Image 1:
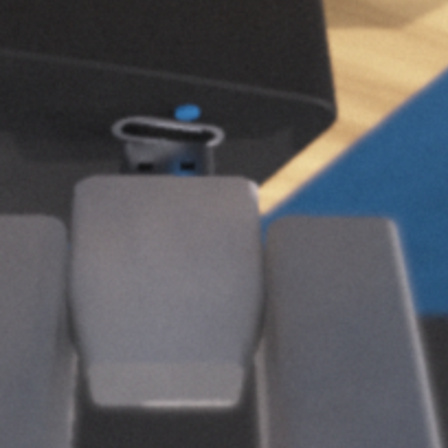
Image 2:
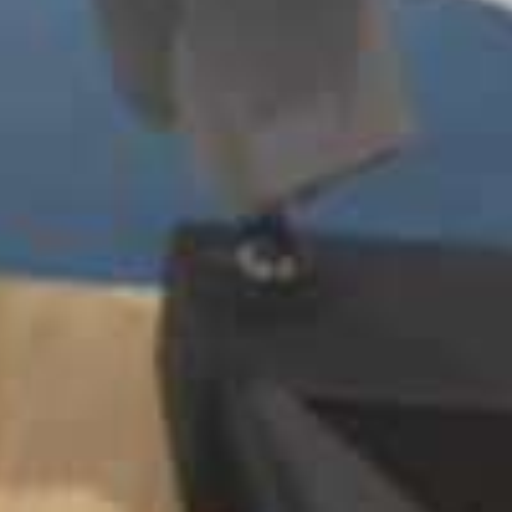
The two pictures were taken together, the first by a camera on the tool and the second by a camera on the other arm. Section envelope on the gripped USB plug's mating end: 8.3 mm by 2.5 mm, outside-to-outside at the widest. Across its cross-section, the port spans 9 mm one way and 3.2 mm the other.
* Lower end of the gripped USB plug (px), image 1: (166, 150)
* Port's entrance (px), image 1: (168, 132)
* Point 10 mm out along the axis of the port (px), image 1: (173, 237)
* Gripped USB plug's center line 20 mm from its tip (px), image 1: (166, 334)
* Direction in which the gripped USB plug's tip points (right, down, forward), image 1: [-0.01, -0.74, 0.67]
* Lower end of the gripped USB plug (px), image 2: (269, 247)
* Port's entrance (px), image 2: (265, 262)
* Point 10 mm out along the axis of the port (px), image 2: (278, 169)
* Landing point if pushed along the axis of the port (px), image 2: (267, 263)
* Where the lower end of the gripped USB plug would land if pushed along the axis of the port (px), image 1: (166, 133)

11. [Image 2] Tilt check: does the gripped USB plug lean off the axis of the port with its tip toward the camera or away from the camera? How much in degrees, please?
Away, 13 deg

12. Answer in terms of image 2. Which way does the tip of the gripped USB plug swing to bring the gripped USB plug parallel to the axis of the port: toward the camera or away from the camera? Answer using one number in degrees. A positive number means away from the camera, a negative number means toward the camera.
-13

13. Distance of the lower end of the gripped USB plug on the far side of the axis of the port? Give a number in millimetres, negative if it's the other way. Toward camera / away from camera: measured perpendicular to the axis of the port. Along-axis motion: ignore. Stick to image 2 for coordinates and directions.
-0.2

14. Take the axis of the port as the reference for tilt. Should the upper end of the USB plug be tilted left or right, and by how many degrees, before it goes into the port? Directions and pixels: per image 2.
Right, 18 degrees

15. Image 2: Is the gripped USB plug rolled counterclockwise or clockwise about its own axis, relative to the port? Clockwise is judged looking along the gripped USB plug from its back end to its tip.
Counterclockwise

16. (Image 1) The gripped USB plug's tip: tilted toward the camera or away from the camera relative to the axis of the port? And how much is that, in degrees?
Away, 22 deg

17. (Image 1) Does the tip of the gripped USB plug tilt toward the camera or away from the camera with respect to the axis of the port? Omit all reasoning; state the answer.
Away
